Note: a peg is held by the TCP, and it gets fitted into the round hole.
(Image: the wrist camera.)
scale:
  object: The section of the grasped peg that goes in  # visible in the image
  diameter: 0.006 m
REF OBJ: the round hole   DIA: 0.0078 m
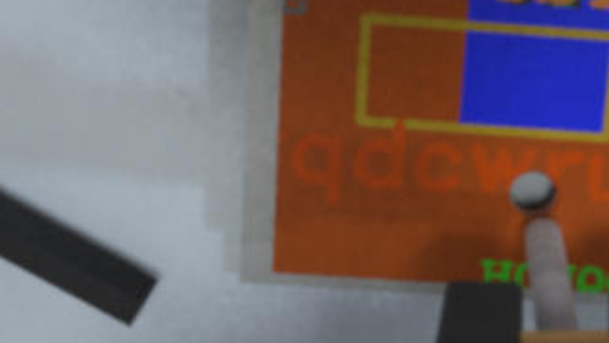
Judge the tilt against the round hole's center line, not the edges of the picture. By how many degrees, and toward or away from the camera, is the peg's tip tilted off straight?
4 degrees, toward the camera.
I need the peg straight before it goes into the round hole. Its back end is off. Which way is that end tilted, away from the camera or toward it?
Away from the camera.
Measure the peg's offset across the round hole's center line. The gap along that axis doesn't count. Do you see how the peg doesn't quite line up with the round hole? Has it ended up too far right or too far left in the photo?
It's ended up too far right.
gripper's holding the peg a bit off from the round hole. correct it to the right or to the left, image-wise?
to the left
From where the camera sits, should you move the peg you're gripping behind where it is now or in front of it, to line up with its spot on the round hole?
In front
